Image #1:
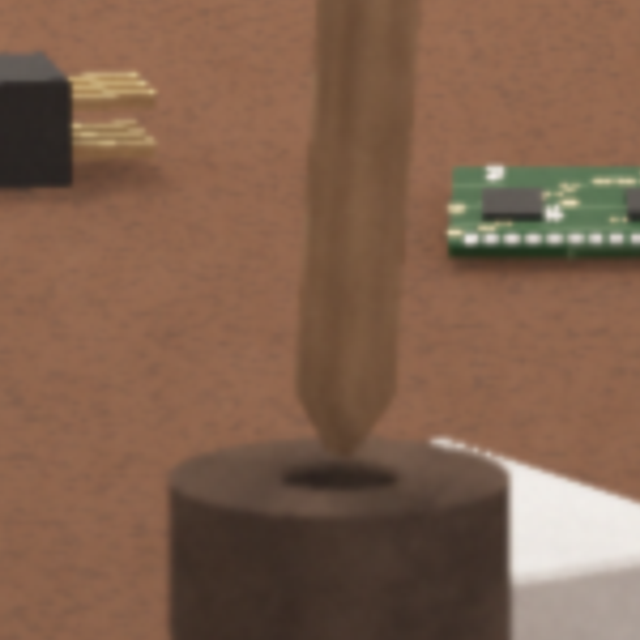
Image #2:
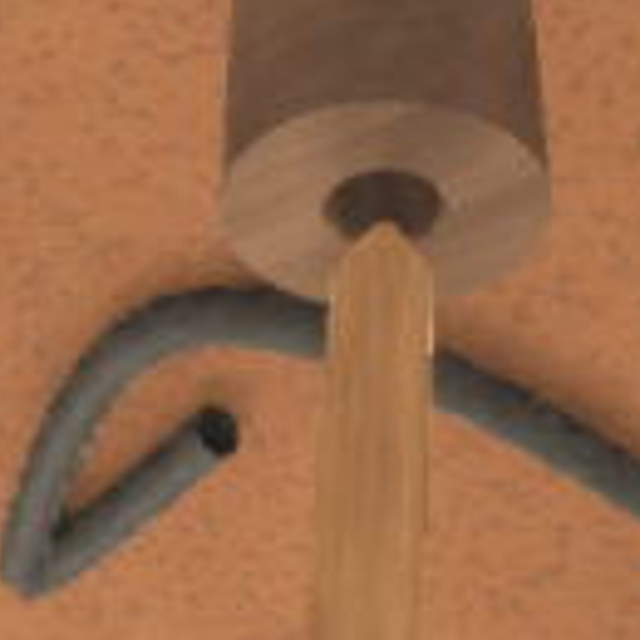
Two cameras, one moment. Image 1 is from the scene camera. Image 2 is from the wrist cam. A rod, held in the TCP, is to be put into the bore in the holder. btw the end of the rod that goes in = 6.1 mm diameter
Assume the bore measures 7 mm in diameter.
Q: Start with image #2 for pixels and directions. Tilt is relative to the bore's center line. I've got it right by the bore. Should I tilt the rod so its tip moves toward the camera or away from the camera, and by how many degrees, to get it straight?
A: Tip toward the camera, 1.9°
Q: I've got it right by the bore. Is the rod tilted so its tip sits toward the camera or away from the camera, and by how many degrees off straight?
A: Tip away from the camera, 1.9°
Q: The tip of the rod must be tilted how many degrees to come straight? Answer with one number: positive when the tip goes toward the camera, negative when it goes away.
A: +1.9°
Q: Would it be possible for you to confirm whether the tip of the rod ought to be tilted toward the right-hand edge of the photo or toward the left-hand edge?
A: It ought to be tilted toward the left-hand edge.
